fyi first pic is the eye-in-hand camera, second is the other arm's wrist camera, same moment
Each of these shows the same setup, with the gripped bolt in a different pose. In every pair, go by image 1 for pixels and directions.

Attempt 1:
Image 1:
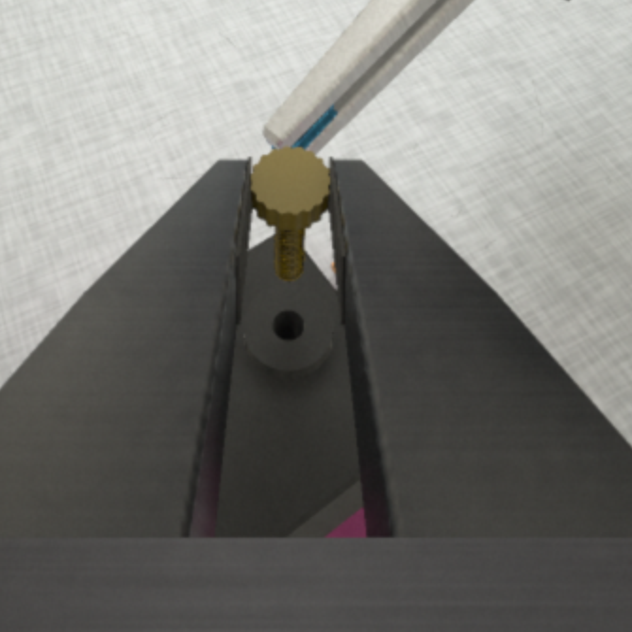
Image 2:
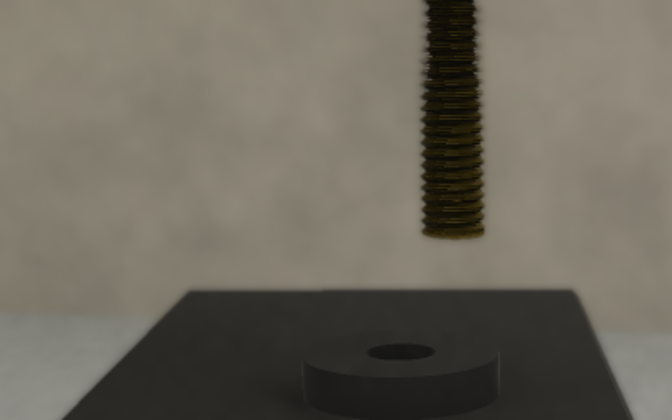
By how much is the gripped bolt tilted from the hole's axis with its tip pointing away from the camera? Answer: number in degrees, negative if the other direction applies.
-1

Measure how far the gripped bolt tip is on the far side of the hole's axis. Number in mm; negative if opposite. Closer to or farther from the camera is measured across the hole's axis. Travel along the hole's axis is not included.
6.4

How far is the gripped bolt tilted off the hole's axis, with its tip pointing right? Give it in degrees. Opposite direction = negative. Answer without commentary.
-1

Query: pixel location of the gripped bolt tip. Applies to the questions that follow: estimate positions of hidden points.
[289, 268]

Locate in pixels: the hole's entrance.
[288, 325]

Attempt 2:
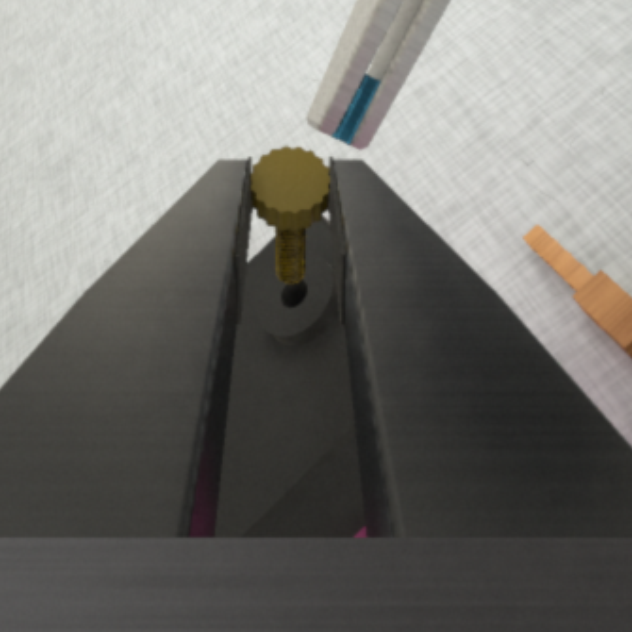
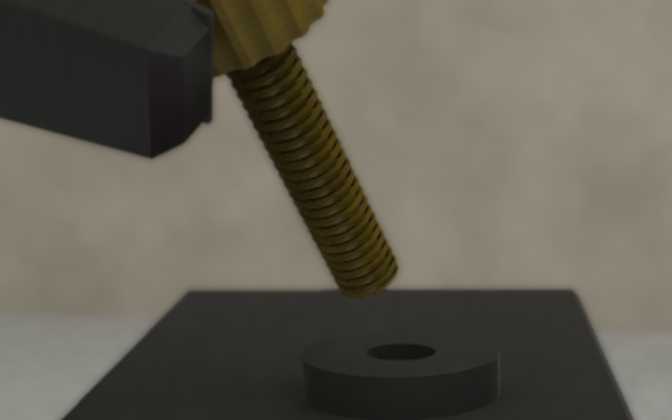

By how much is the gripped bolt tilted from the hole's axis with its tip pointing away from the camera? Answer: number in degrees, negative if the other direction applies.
24

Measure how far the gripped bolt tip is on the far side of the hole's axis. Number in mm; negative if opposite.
-2.9

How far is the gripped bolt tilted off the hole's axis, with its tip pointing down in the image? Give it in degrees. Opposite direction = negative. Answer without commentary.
22

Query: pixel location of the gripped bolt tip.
[290, 271]

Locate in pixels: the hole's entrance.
[294, 293]

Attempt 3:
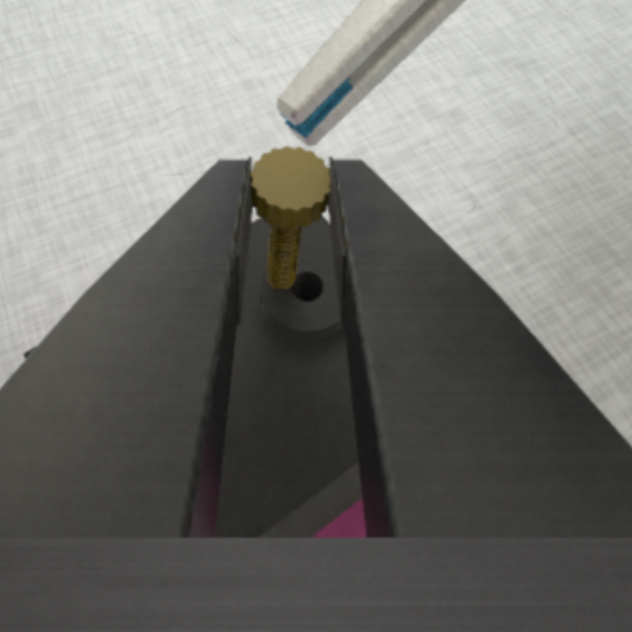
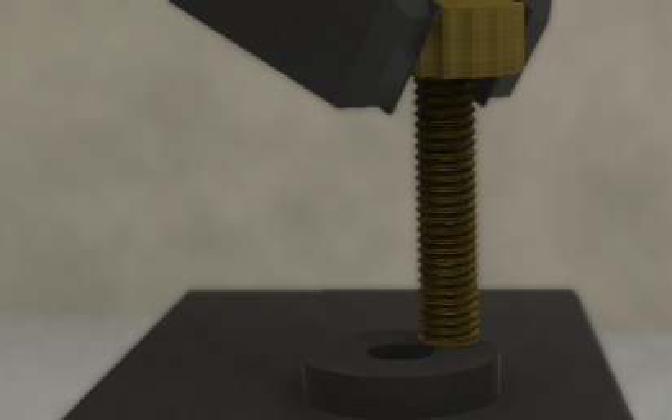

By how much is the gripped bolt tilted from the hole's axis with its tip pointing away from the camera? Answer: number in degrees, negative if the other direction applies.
-3

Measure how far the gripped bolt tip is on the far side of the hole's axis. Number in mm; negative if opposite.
1.9

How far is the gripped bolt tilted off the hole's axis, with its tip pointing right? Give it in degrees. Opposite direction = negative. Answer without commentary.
-4

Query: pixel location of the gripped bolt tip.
[280, 276]

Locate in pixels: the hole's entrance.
[307, 286]

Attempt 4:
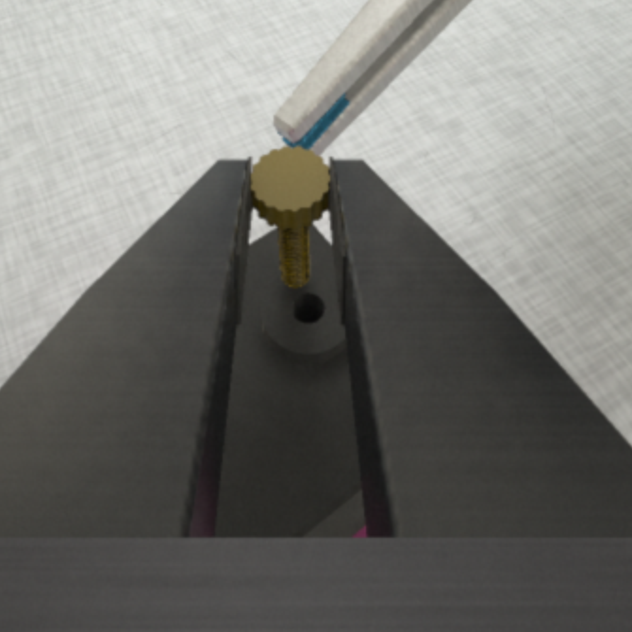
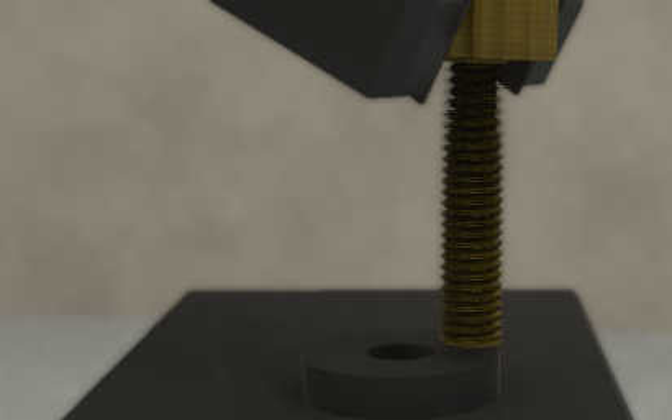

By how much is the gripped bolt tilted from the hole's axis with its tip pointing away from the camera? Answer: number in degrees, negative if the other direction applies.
-1

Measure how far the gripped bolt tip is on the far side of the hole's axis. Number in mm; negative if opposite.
6.4

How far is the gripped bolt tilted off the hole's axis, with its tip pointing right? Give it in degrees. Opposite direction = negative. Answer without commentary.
1

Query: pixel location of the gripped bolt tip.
[295, 275]

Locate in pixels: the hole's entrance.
[308, 308]
